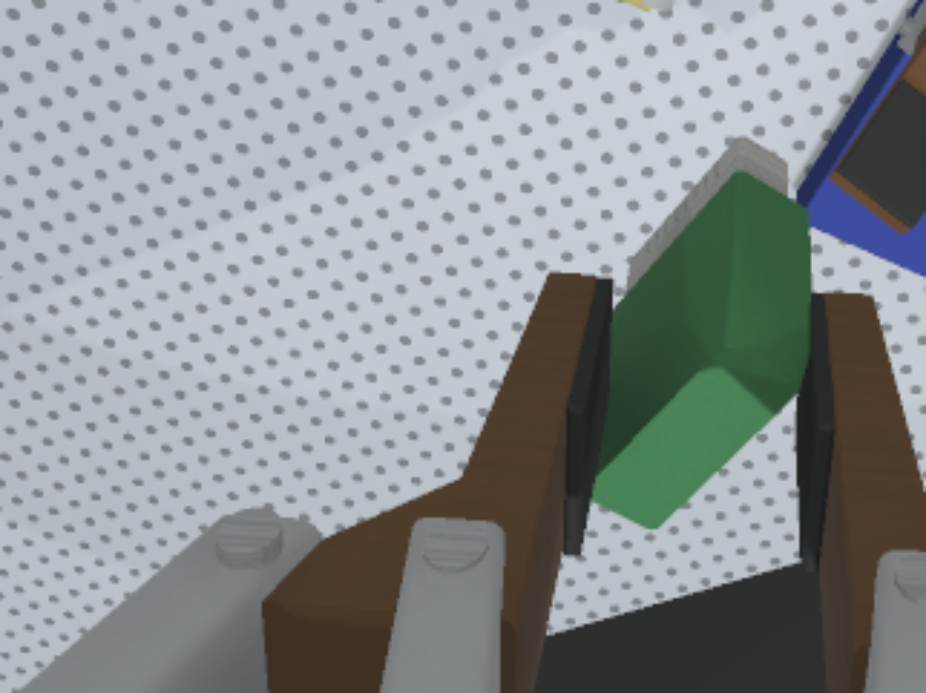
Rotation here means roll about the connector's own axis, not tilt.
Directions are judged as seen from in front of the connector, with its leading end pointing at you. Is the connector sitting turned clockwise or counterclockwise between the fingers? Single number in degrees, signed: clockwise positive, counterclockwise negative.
-32
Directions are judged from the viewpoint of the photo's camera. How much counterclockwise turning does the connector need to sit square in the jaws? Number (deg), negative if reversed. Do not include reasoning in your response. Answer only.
32
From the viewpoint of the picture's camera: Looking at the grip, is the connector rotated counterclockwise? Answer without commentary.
No
